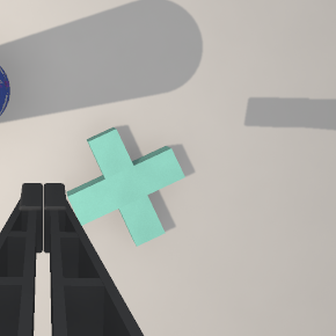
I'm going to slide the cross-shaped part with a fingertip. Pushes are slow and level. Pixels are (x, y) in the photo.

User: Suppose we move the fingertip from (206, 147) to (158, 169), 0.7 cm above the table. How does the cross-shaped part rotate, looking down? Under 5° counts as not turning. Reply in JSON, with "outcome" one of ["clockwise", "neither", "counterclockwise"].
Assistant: {"outcome": "neither"}
